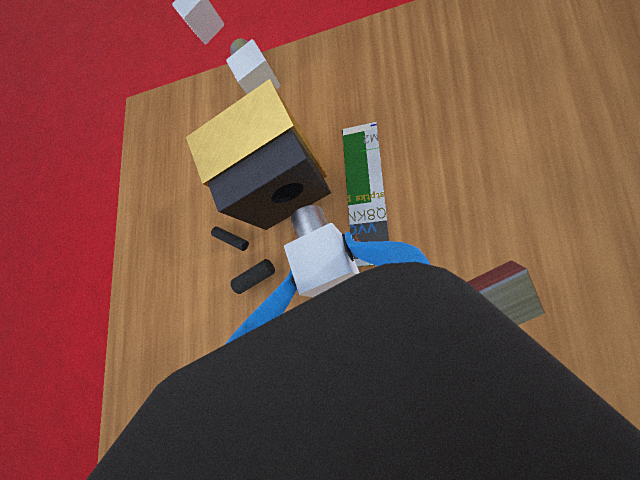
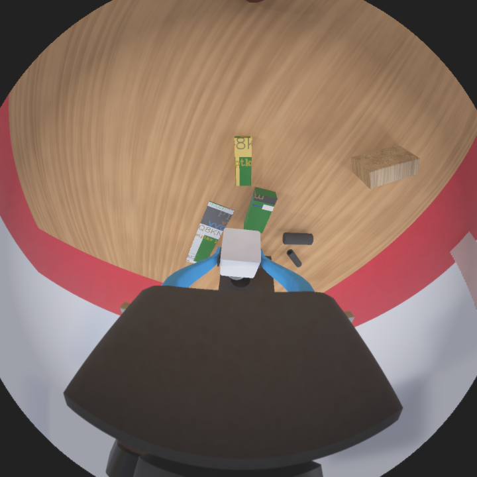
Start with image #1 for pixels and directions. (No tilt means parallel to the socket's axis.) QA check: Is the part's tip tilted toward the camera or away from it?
The tip is tilted 7° away from the camera.
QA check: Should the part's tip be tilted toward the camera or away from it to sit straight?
The tip should be tilted 7° toward the camera.
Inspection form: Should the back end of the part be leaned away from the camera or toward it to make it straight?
The back end should be leaned 7° away from the camera.
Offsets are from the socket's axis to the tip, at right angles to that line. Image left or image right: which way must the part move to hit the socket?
Image left
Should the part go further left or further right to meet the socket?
left
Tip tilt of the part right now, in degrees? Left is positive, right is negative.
-4°
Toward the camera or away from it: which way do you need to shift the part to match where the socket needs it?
Away
